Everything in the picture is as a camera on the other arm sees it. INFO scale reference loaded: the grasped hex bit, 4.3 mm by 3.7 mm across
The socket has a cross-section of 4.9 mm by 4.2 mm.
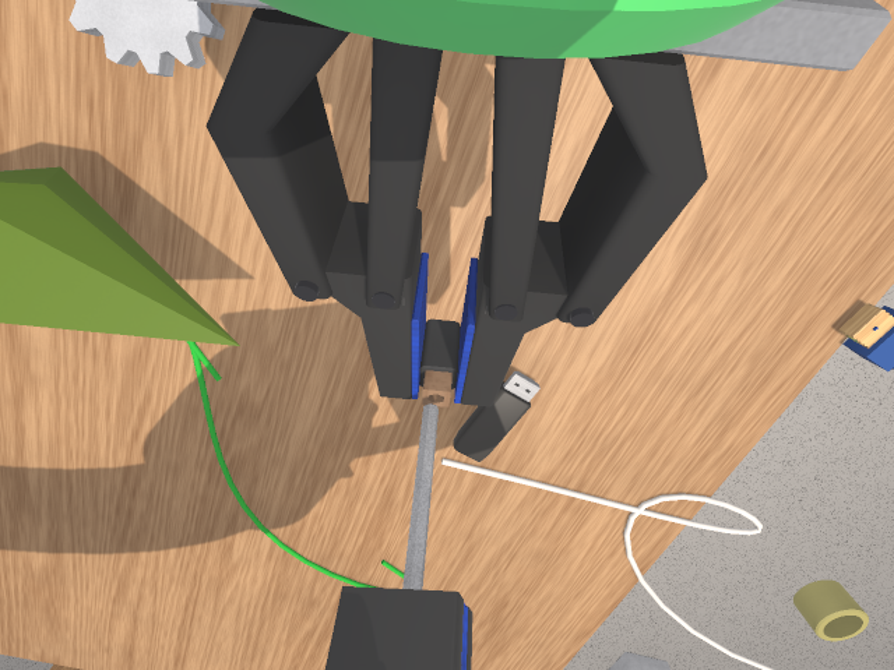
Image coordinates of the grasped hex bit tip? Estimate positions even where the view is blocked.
(431, 407)
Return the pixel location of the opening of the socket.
(436, 398)
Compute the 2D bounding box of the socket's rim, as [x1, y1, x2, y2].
[428, 394, 444, 402]
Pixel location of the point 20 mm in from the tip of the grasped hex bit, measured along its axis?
(423, 480)
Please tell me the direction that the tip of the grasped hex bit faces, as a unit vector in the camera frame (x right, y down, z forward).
[0.06, -0.78, 0.63]
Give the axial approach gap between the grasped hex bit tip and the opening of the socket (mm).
3 mm
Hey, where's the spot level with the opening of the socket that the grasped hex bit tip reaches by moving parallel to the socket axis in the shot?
(432, 398)
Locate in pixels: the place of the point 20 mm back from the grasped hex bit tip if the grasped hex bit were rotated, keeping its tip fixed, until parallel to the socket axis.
(423, 480)
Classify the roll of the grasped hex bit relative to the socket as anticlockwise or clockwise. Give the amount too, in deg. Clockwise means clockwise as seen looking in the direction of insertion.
Unclear from this view: probably between 22 deg clockwise and 18 deg anticlockwise. A closer look or another angle would help.
